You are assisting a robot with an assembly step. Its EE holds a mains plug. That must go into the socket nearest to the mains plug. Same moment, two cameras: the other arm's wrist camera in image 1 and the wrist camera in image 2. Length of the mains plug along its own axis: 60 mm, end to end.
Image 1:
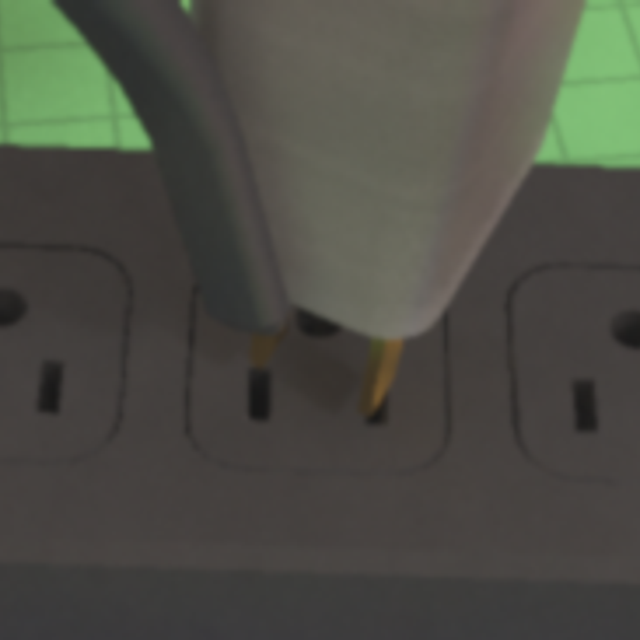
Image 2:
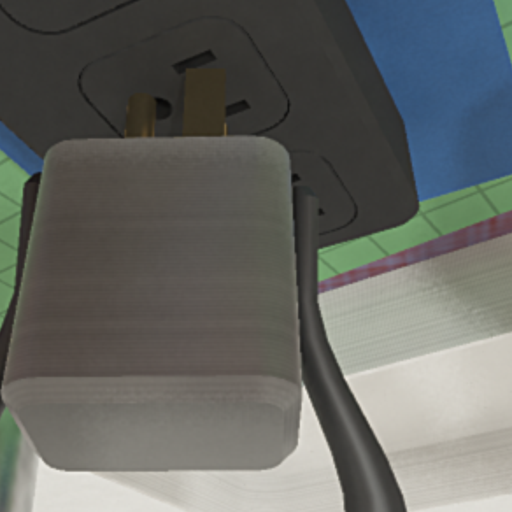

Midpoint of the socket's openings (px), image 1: (318, 359)
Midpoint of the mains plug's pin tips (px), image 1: (342, 340)
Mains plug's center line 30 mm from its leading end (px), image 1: (385, 89)
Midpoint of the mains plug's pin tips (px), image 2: (177, 100)
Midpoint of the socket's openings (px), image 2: (186, 97)
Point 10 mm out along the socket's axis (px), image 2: (185, 141)
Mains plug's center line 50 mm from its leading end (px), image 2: (161, 366)
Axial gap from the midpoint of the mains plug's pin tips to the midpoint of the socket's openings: 2.6 mm
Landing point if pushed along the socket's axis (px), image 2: (177, 89)
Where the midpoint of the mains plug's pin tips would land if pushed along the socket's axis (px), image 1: (340, 358)
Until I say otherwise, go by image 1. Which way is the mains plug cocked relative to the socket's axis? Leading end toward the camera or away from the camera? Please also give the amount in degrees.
0°
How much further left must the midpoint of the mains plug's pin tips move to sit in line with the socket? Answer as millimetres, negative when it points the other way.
2.4
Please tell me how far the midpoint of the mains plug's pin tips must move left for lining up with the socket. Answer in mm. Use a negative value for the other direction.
2.4
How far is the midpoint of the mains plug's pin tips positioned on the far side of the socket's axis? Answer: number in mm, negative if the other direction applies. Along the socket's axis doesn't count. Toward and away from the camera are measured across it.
0.4
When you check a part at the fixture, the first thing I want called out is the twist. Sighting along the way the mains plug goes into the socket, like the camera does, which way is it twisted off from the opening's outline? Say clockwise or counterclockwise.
clockwise
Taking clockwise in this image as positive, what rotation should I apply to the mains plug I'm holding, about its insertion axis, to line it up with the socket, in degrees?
-25°
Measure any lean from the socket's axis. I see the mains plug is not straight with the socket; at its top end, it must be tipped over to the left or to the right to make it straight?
It must be tipped to the left.
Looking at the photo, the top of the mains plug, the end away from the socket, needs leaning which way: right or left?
left
